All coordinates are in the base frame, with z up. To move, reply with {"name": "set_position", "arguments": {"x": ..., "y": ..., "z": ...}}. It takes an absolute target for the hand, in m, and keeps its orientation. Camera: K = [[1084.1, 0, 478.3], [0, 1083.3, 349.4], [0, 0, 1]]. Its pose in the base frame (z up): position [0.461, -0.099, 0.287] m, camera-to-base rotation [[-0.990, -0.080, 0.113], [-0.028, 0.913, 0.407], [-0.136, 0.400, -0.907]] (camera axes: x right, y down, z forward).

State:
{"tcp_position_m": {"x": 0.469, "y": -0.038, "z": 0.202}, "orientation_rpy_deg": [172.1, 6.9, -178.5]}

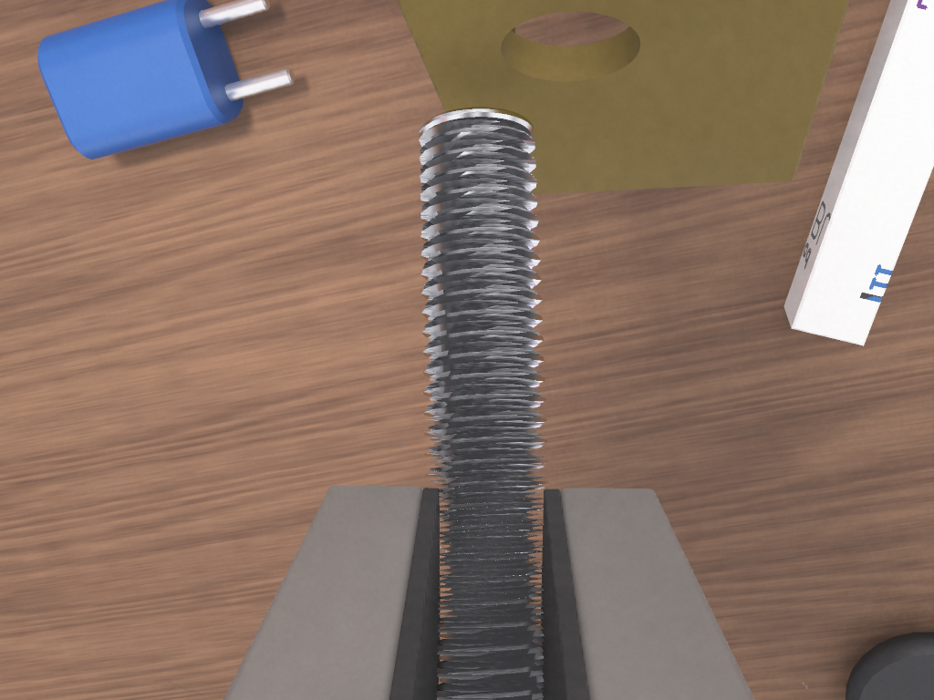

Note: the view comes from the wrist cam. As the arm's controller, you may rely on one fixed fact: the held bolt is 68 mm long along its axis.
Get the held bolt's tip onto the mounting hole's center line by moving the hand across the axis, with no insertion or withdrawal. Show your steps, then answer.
Now at {"x": 0.469, "y": -0.038, "z": 0.202}
Move by {"x": -0.009, "y": -0.003, "z": 0.003}
x: 0.469 - 0.009 = 0.460
y: -0.038 - 0.003 = -0.041
z: 0.202 + 0.003 = 0.205
So: {"name": "set_position", "arguments": {"x": 0.460, "y": -0.041, "z": 0.205}}
